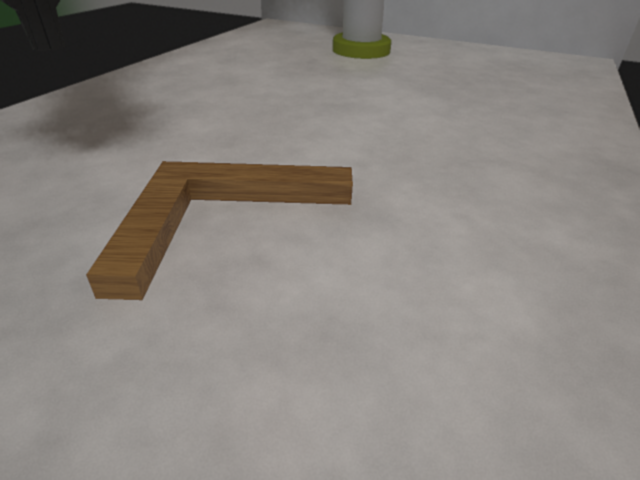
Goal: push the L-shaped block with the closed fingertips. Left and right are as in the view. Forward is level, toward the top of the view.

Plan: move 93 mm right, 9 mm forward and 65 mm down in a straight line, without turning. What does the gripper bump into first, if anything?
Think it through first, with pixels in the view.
Path of the gripper's tip: (49, 48) to (204, 137)
Height above the table: 94 mm to 29 mm
Nothing is in the way.
Answer: Nothing
